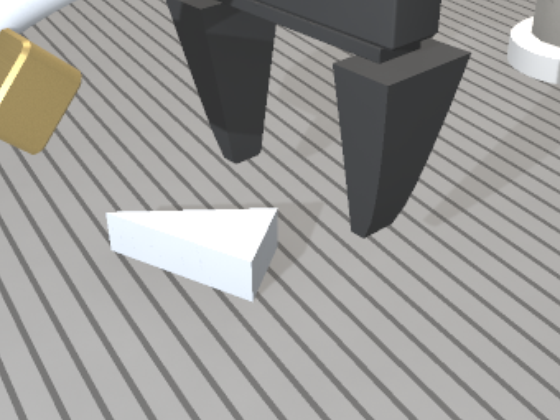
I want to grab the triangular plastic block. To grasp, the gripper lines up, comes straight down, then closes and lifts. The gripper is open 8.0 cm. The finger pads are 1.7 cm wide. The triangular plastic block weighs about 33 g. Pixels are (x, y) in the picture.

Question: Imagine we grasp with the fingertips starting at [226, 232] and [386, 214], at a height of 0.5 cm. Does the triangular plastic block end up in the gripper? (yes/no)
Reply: no
